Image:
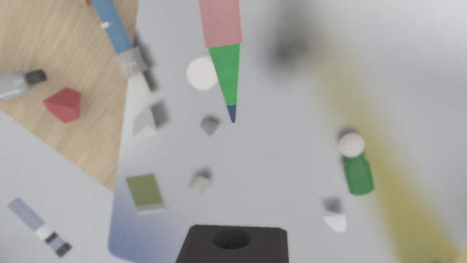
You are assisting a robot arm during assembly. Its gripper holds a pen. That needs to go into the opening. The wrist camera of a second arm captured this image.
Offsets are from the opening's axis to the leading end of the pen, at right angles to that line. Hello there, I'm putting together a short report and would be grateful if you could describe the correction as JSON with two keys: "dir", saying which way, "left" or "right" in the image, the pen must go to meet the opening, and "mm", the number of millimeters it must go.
{"dir": "left", "mm": 1}
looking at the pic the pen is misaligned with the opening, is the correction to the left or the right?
to the left
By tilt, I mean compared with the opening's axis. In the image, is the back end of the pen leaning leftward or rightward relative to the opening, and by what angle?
Leftward, 6.3°
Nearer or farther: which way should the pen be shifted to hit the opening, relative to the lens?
Nearer
